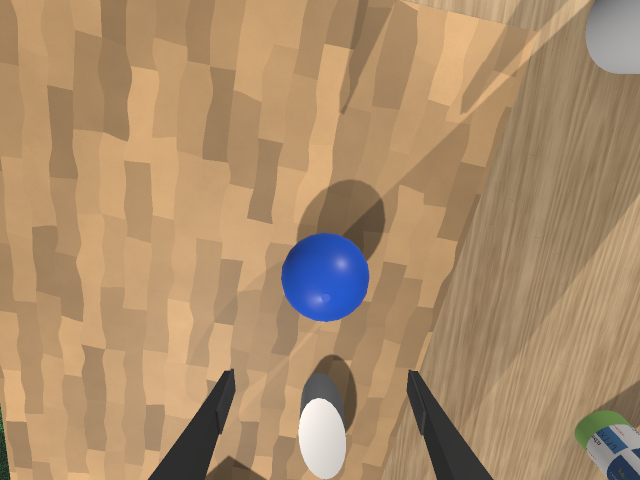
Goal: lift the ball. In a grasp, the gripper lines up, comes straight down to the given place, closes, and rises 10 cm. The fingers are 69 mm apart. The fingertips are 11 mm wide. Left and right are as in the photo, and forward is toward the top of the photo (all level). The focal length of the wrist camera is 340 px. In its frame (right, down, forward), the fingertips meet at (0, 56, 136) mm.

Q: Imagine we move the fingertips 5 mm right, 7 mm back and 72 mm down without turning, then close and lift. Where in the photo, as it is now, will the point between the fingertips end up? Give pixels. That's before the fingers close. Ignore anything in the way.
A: (328, 304)

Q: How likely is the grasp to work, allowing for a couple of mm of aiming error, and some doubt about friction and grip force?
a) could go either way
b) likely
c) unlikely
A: c
